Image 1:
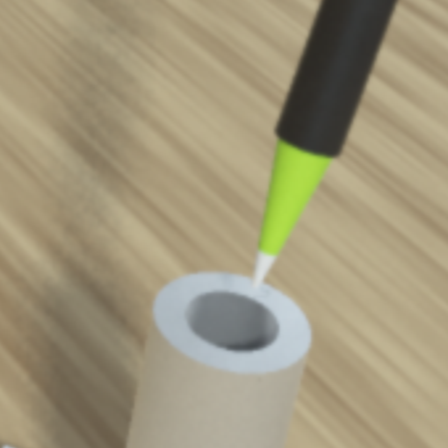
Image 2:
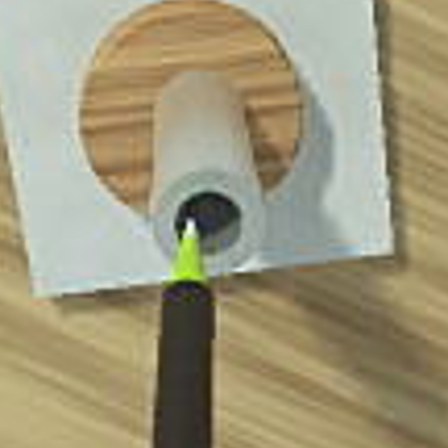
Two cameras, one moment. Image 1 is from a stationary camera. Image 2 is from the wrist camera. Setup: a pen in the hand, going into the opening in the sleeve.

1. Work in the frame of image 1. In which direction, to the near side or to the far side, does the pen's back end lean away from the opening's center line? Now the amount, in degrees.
13° to the far side
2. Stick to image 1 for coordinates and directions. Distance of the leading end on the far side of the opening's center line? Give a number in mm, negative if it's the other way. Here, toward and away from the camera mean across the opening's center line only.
-5.6
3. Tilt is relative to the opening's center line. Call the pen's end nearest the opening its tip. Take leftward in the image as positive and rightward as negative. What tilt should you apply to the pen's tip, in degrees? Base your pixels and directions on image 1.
-7°
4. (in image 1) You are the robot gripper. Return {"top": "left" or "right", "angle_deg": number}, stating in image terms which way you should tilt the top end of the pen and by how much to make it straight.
{"top": "left", "angle_deg": 7}
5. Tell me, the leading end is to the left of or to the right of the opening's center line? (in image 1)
Right
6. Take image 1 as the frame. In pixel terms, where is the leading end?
x=254, y=286
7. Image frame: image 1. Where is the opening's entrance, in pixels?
x=232, y=320
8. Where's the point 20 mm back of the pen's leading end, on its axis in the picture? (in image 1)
x=305, y=148
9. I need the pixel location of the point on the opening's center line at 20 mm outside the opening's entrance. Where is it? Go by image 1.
x=258, y=199
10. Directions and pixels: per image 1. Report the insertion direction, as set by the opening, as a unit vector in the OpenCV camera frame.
[-0.11, 0.87, 0.47]
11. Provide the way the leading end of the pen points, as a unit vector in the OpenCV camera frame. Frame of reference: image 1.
[-0.28, 0.92, 0.28]
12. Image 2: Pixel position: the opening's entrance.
x=208, y=223
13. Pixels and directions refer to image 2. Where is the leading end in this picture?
x=191, y=221
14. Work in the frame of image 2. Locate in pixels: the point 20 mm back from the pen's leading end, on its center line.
x=188, y=295
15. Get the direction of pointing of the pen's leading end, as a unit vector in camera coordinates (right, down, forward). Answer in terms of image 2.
[0.04, -0.55, 0.83]
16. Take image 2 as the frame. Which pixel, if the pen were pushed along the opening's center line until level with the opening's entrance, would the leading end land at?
x=189, y=199
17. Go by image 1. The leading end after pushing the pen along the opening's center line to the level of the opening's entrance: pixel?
x=240, y=349
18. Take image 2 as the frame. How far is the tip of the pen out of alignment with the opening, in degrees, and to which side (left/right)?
4 degrees, right
